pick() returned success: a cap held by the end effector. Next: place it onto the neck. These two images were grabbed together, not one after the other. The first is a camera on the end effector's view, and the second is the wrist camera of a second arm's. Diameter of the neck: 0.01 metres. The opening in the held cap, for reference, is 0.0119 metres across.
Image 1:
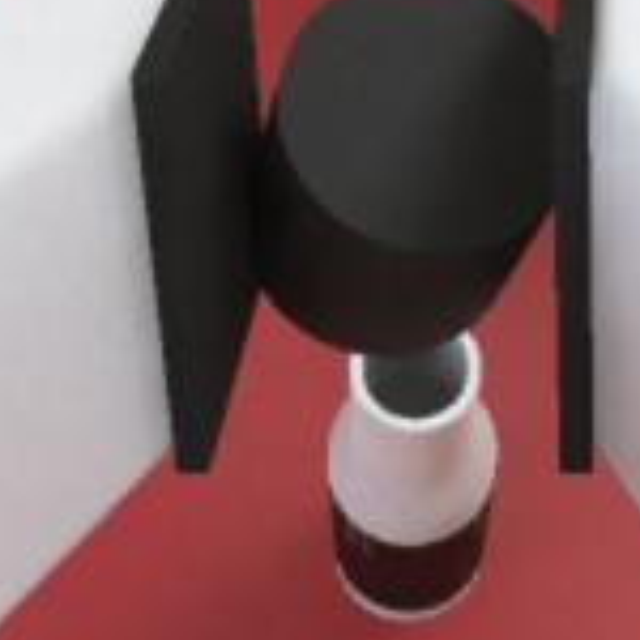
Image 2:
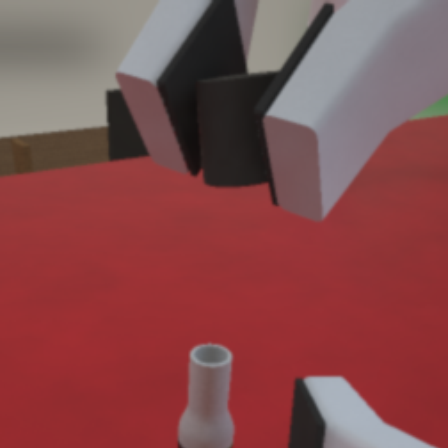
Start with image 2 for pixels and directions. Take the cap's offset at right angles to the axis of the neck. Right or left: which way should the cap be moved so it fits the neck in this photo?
left

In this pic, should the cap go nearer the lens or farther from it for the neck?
Nearer

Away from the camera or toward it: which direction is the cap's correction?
Toward the camera.

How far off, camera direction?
2.6 mm too far from the camera.

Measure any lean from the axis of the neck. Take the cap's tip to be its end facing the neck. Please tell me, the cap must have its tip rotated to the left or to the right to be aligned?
To the left.

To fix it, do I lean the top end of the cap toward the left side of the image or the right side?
Right side

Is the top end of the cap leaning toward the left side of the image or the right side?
Left side

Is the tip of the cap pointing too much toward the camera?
Yes
